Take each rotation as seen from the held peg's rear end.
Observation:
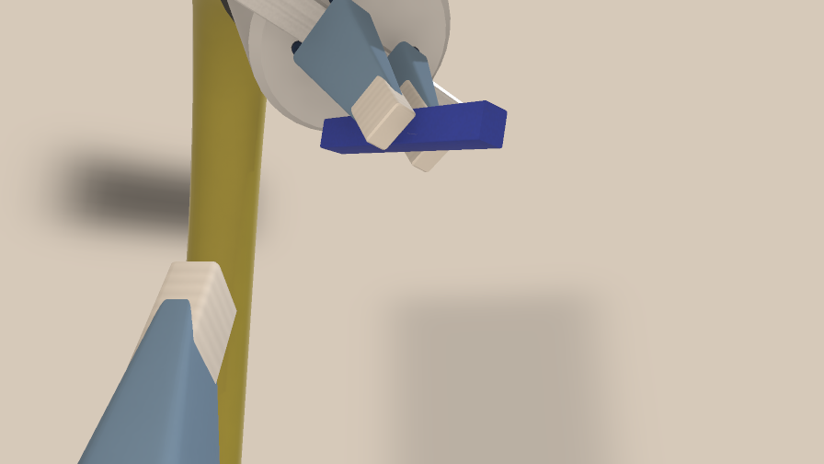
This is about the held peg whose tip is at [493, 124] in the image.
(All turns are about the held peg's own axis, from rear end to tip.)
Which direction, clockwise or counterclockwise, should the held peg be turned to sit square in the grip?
Counterclockwise

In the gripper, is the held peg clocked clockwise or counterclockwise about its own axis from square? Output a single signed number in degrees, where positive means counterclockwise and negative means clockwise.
-7.8
